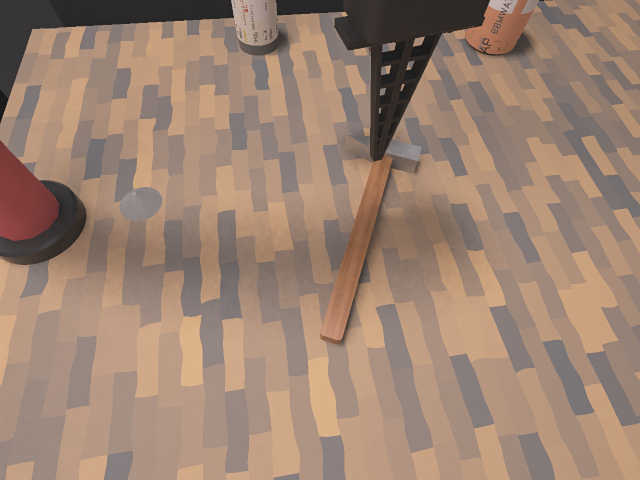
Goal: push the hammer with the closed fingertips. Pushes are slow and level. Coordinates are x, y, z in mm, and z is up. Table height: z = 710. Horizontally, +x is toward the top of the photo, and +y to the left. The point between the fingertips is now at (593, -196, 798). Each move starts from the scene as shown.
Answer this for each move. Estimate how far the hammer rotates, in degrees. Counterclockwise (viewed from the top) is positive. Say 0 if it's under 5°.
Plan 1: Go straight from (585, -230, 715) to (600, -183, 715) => -25
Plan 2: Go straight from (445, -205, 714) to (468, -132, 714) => -12
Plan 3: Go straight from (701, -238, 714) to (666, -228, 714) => 0
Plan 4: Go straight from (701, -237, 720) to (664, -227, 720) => 0
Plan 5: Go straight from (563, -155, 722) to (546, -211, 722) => 18
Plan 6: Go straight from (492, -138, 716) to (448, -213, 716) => 18
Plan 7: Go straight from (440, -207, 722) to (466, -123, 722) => -13
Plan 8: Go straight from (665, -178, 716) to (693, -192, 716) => -19
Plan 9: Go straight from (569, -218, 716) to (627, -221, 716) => -10
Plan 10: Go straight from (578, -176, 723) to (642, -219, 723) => 22
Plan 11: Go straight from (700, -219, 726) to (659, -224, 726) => 0
